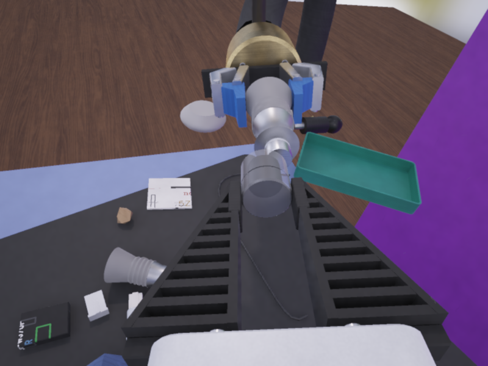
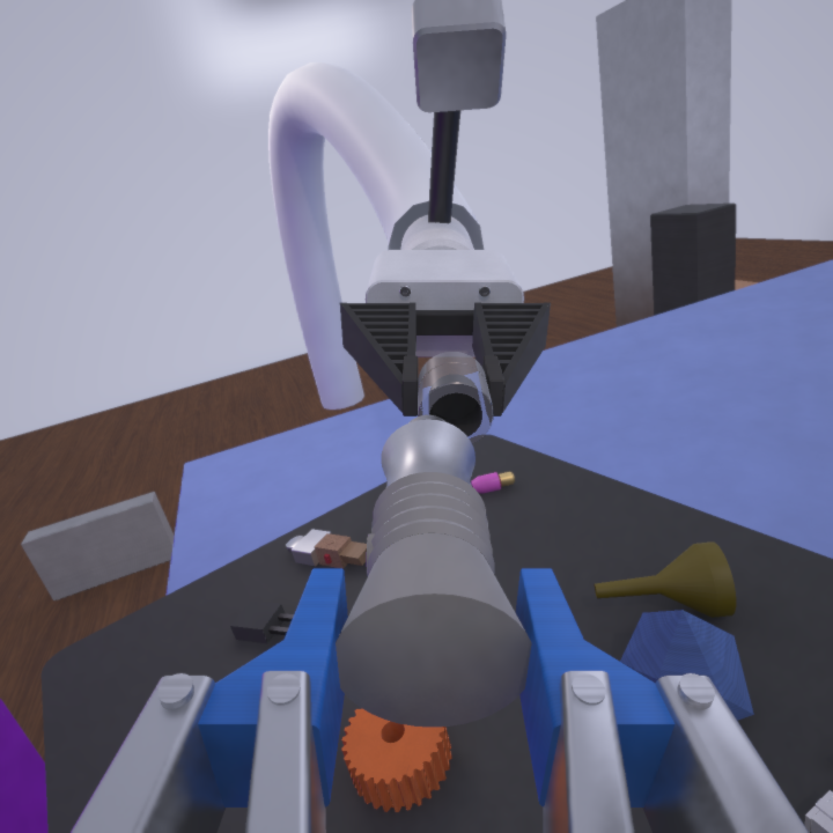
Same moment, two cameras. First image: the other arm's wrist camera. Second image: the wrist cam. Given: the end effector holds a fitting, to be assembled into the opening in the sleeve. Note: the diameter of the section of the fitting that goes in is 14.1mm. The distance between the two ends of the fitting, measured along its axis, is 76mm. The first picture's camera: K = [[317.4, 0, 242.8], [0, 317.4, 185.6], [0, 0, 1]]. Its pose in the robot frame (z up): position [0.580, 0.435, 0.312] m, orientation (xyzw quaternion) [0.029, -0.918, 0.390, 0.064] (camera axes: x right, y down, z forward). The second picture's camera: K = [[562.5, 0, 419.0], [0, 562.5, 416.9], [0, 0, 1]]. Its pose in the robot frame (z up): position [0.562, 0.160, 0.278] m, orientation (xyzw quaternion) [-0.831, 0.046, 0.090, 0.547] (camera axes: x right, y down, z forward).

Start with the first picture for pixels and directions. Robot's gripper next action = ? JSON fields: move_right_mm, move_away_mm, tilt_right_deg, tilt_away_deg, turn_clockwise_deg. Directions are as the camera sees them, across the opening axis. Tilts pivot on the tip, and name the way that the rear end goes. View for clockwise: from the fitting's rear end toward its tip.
{"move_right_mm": -8.4, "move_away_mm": -2.1, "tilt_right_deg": 0, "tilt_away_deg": 0, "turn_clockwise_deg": 0}
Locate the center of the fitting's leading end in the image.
[279, 159]
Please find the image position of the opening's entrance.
[263, 168]
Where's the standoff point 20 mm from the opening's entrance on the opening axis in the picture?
[261, 147]
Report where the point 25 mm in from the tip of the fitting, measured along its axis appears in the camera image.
[274, 136]
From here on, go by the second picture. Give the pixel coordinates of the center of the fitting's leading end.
[427, 435]
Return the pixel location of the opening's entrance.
[455, 416]
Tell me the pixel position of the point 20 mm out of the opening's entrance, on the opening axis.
[460, 453]
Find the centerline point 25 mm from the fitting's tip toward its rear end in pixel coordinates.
[428, 487]
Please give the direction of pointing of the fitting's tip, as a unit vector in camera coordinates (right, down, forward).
[0.00, -0.49, 0.87]
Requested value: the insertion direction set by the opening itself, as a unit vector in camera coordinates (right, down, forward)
[0.00, -0.49, 0.87]
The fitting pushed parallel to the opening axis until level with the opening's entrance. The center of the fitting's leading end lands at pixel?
[427, 420]
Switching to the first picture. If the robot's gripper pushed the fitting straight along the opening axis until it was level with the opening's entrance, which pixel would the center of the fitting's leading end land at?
[280, 169]
